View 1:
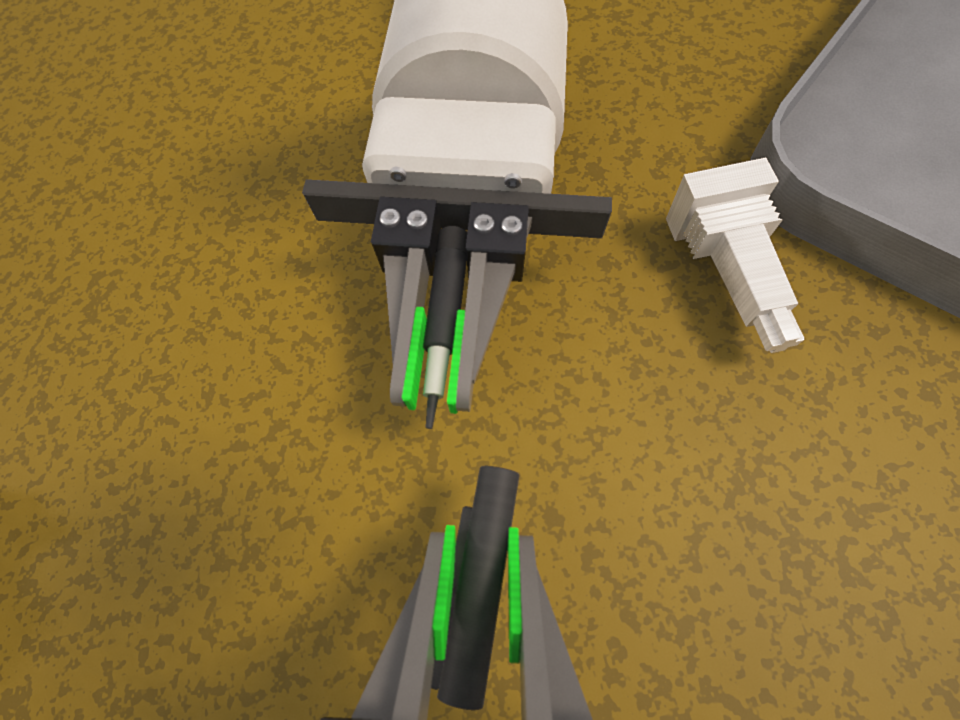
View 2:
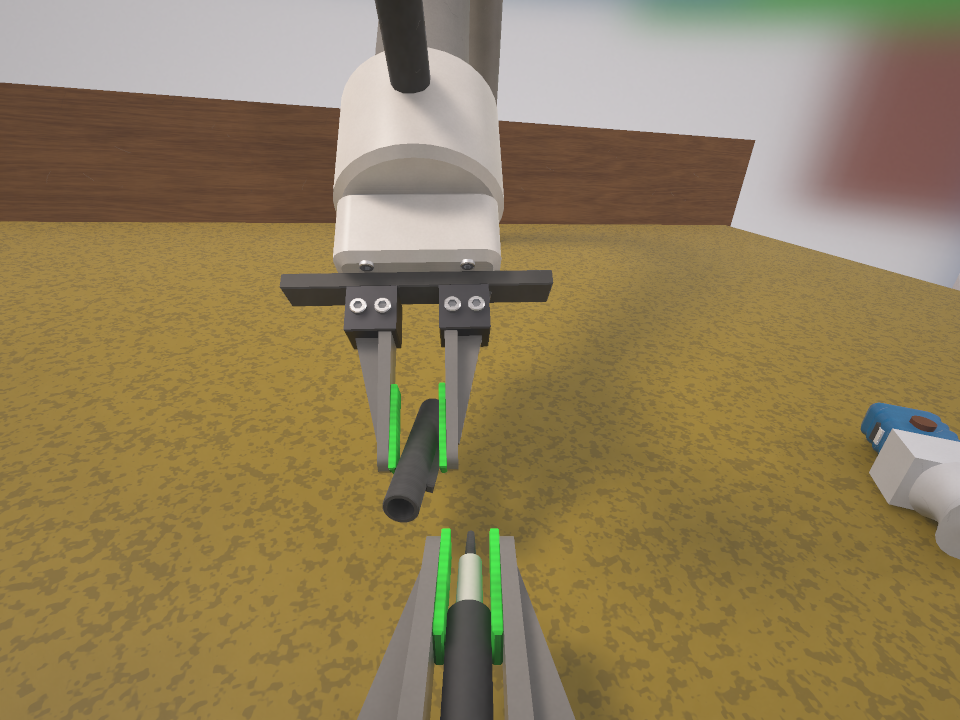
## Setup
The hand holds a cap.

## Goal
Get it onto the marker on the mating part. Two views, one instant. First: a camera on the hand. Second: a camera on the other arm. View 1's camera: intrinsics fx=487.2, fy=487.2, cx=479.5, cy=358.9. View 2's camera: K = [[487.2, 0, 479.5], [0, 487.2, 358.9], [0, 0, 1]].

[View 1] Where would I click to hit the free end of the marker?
(428, 428)

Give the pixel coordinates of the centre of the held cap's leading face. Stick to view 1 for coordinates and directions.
(499, 470)

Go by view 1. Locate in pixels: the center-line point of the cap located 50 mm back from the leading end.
(461, 695)

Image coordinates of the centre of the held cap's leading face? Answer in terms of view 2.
(400, 509)

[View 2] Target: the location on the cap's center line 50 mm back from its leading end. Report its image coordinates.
(433, 412)

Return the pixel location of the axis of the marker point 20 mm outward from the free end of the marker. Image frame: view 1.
(418, 506)

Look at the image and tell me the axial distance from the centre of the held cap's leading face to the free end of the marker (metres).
0.009 m

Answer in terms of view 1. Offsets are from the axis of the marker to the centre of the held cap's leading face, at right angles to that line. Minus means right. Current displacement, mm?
-20 mm

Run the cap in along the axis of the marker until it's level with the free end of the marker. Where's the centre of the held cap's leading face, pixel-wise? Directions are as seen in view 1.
(502, 434)

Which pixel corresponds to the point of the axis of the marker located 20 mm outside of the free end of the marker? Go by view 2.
(472, 481)

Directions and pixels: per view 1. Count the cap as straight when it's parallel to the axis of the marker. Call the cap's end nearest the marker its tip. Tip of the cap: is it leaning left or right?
Right.

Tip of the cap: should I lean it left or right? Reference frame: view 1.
Left.

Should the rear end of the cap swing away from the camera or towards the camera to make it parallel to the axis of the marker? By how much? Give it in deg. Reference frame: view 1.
0°

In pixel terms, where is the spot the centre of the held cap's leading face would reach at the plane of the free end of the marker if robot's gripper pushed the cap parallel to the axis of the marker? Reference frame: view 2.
(395, 534)

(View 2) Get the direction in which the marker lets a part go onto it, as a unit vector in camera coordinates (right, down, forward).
[0.00, 0.44, -0.90]

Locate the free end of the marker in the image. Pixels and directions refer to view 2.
(470, 533)

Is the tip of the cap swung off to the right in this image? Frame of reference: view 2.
No.

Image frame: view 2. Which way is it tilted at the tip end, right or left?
left

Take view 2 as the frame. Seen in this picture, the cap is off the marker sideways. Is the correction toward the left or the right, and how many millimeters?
Toward the right, 19 mm
